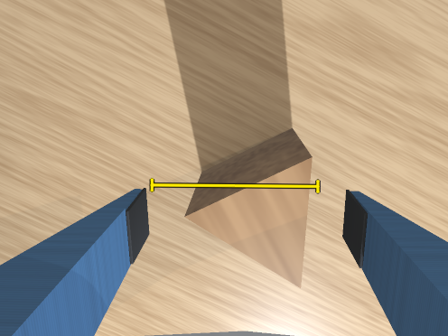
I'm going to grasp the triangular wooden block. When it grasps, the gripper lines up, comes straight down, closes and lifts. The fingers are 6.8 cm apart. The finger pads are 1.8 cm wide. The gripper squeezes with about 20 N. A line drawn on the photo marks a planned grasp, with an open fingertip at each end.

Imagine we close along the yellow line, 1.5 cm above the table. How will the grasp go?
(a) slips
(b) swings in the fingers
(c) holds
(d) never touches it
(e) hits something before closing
c
